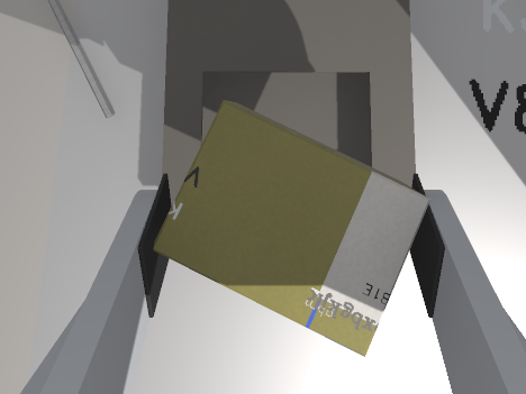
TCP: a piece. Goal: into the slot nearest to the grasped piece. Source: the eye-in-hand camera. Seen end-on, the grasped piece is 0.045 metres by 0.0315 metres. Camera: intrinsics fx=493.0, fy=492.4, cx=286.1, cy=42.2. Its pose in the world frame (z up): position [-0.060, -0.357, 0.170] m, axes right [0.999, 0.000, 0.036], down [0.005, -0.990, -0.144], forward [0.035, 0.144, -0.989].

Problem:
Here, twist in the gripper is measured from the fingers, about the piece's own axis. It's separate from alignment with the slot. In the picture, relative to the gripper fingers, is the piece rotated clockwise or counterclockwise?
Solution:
It's rotated clockwise.
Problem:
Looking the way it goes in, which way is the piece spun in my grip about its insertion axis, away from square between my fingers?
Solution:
Clockwise
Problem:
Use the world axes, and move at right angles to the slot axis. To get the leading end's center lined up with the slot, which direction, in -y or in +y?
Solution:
+y
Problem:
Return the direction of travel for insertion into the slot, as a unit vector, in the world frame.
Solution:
[0.00, 0.00, -1.00]
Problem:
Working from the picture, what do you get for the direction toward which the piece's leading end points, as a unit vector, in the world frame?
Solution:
[0.04, 0.00, -1.00]
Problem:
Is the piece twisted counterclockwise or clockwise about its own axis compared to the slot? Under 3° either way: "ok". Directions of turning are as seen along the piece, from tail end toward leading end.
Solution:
clockwise
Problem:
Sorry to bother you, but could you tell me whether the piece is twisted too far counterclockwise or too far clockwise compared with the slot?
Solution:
Clockwise
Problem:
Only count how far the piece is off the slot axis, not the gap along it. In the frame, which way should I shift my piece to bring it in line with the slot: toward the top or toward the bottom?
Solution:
top
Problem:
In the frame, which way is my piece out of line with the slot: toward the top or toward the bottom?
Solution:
bottom
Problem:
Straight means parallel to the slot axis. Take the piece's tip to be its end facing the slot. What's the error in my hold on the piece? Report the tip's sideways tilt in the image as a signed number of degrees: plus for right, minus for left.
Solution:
2°
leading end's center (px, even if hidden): (290, 199)
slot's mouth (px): (286, 134)
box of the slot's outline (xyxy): [199, 71, 372, 200]
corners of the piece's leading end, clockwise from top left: (237, 105), (396, 181), (346, 299), (183, 218)
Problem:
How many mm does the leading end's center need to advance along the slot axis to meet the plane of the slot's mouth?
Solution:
Can't tell exactly when looking along the axis: probably 22 to 38 mm. A side view would settle it.
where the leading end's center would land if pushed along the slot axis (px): (286, 184)
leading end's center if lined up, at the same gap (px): (290, 138)
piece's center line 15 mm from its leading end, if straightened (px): (293, 211)
